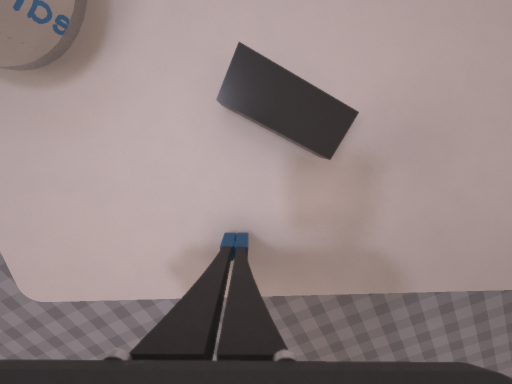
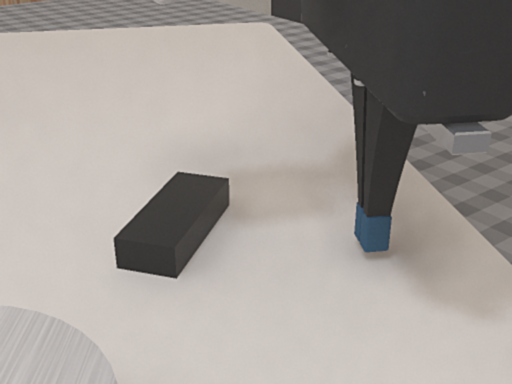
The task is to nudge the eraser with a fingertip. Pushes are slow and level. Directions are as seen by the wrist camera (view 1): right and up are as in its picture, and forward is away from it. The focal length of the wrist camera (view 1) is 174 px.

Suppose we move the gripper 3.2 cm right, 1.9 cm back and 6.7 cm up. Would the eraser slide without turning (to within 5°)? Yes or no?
No

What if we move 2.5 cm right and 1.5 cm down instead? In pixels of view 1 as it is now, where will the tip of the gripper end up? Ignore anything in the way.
[277, 263]
